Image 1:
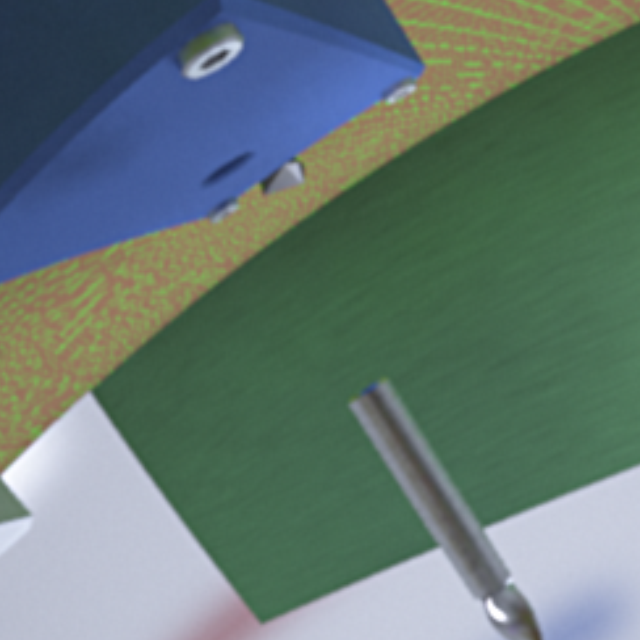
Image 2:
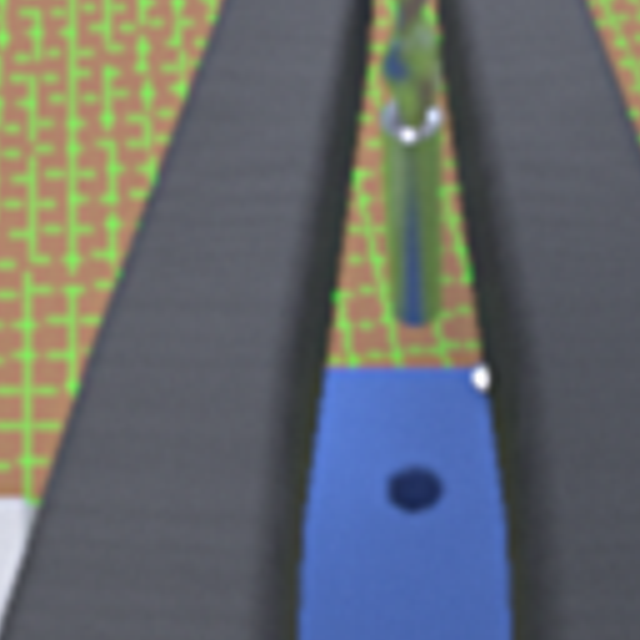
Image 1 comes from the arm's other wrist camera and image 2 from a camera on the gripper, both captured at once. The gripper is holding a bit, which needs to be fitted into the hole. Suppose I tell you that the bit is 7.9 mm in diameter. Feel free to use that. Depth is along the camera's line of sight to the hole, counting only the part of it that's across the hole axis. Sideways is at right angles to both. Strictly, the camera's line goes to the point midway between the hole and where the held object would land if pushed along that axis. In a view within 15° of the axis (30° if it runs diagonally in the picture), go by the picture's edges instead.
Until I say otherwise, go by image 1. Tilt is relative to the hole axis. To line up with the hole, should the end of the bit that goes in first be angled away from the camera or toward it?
toward

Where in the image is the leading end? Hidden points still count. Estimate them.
(366, 387)

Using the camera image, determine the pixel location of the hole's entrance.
(227, 170)

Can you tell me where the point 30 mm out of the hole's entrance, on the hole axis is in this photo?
(322, 321)

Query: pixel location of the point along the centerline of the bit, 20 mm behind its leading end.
(429, 487)

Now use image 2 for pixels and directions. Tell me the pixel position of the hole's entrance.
(414, 488)

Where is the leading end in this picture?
(415, 309)

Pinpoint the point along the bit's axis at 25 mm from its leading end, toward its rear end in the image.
(412, 197)

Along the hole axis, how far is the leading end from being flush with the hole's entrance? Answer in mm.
43.4 mm

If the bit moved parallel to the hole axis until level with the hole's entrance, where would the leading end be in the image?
(414, 485)

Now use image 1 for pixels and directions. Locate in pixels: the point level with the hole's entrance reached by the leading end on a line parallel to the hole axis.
(229, 169)

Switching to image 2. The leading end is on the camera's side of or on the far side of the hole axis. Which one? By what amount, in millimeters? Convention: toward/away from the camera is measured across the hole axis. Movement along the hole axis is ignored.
0.7 mm to the far side
